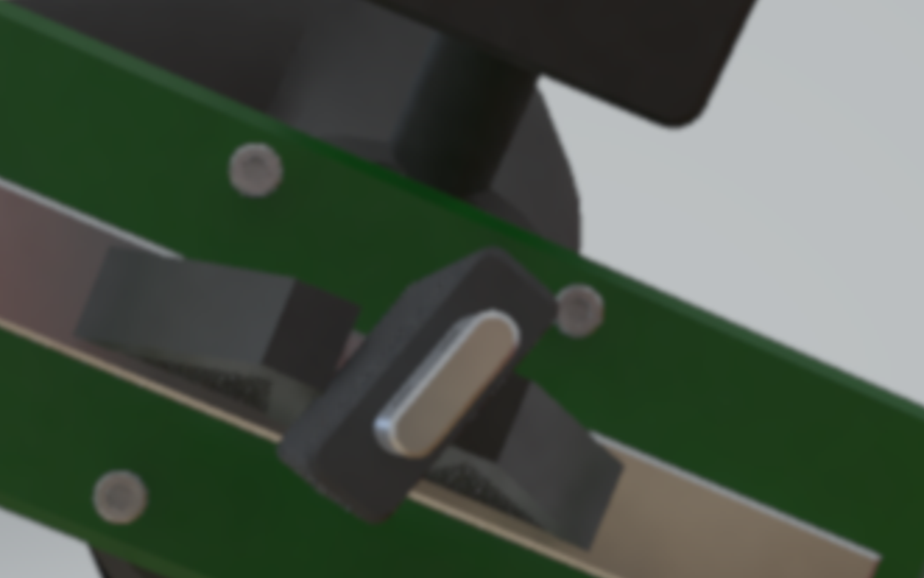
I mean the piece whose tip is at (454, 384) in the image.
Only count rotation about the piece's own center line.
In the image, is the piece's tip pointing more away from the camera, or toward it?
Toward

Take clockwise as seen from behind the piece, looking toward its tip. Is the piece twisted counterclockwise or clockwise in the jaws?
Counterclockwise

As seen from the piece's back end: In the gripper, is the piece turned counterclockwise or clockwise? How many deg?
18° counterclockwise

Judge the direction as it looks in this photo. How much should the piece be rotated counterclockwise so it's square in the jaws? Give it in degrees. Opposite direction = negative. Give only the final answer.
18
